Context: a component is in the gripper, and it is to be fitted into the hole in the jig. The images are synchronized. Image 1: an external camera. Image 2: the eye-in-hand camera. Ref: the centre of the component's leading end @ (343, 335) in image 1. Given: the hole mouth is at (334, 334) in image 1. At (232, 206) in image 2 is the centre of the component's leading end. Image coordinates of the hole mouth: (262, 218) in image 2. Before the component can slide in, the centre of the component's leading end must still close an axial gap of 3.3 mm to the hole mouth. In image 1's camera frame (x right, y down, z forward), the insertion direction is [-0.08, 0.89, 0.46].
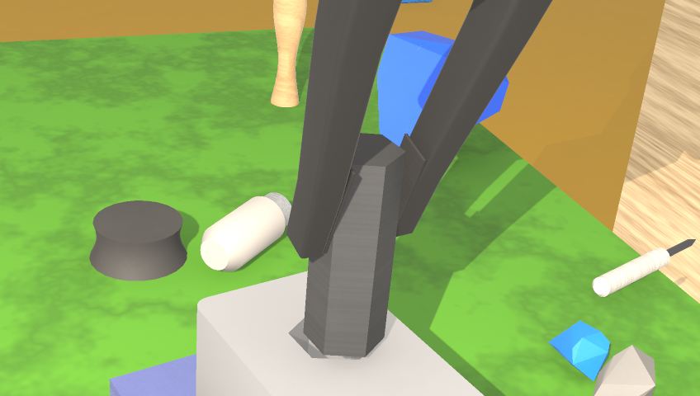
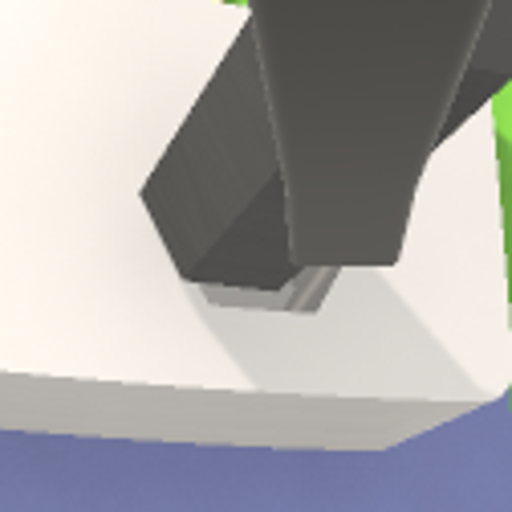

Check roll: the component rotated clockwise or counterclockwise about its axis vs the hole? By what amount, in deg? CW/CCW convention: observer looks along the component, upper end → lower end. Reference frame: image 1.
Clockwise, 2°

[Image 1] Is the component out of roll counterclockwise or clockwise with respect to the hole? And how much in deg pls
Clockwise, 2°

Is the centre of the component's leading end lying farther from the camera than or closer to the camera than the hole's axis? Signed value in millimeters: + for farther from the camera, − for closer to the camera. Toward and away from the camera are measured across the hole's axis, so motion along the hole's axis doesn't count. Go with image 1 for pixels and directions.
-4

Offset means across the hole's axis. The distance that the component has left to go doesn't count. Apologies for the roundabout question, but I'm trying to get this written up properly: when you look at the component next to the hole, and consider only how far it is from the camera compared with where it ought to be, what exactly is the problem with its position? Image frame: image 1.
It's too close to the camera

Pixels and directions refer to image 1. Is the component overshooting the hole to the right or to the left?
right
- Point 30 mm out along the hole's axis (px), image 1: (341, 255)
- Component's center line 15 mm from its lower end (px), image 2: (267, 165)
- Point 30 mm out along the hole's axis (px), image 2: (340, 133)
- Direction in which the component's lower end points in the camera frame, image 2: [-0.35, 0.44, 0.83]
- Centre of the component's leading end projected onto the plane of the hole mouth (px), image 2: (225, 214)
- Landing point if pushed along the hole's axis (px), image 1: (343, 343)

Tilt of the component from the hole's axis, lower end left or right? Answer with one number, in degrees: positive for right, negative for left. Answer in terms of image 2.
0

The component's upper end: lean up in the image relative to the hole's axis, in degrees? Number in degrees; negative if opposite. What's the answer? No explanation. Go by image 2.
0
